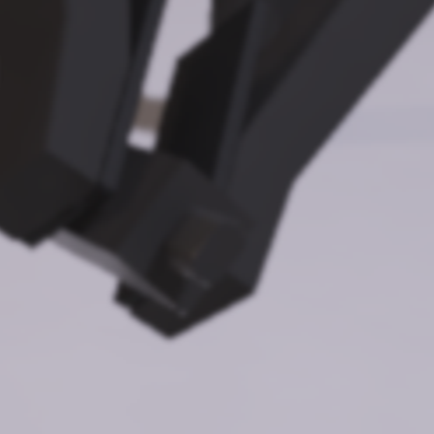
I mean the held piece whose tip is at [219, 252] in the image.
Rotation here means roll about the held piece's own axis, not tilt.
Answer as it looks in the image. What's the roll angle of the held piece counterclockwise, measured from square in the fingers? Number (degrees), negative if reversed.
-5
